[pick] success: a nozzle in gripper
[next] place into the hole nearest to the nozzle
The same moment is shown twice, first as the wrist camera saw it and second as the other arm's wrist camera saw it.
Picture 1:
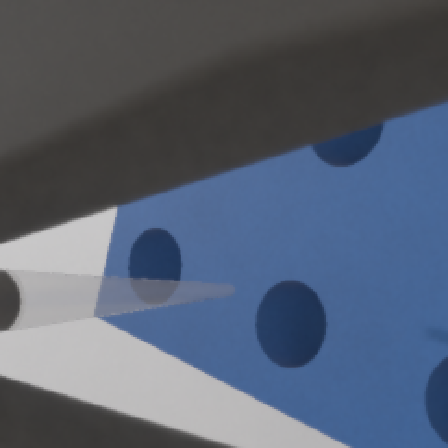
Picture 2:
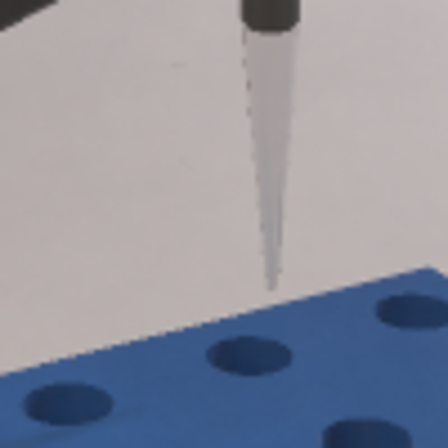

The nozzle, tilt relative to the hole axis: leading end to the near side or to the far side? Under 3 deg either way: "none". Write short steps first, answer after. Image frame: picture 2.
If it were straight, the nozzle would be seen about 65° from end-on
It's seen about 67° from end-on
Its rear end leans 67 - 65 = 2° to the far side, so its leading end points to the near side
Answer: none
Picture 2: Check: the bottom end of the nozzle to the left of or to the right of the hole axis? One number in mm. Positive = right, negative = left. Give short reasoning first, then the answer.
Leading end at (272, 288), hole at (249, 355)
Gap along the axis ≈ 11.9 mm
Pushed straight in, it lands at (271, 368)
Its miss has a component of 21.5 px right
Scale that way ≈ 7.26 px/mm
Offset = 21.5 / 7.26 = 3.0 mm
Answer: 3.0
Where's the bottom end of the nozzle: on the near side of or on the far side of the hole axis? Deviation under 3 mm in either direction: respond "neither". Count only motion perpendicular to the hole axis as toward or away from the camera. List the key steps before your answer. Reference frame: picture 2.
Picture 2: leading end at (272, 288), hole at (249, 355)
Picture 1: leading end at (230, 290), hole at (289, 324)
Let g be the gap along the axis, d the offset away from picture 2's camera, and s the offset to the right in picture 2
s ≈ 3.0 mm
In picture 2 it looks 9.0 mm out along the axis: 0.9 g + 0.44 d = 9.0
In picture 1 it looks -4.6 mm across the axis (down is positive): 0.61 d - 0.79 s = -4.6
Solving: g = 11.8 mm, d = -3.7 mm
Answer: Near side
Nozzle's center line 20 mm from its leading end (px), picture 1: (110, 295)
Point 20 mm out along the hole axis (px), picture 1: (178, 325)
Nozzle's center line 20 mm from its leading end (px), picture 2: (271, 145)
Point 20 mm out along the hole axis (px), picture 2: (250, 221)
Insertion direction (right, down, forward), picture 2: [-0.05, 0.84, 0.55]
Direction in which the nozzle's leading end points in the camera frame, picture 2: [-0.03, 0.86, 0.51]
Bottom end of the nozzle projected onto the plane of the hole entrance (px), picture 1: (296, 290)
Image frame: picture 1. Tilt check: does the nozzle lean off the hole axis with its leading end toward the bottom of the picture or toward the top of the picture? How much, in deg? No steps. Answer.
Up, 2 deg
